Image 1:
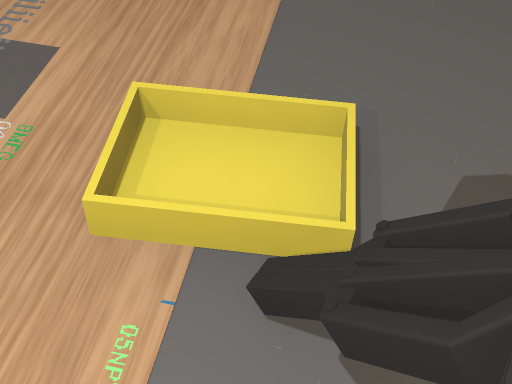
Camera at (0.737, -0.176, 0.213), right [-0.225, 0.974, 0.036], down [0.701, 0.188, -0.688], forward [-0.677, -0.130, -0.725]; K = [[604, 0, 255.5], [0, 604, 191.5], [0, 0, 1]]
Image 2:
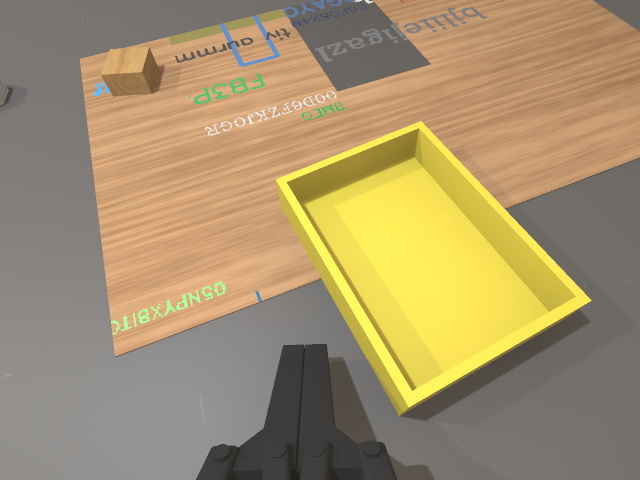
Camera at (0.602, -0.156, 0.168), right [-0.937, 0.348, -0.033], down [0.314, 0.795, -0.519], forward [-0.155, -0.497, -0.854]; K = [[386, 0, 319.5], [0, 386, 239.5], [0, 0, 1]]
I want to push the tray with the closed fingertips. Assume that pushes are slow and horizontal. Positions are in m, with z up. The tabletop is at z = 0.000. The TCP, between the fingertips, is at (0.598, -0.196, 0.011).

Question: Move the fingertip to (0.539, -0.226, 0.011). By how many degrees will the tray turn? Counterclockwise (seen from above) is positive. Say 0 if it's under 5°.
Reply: 0

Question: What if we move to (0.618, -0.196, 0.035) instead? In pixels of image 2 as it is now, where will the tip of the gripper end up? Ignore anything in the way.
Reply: (246, 364)
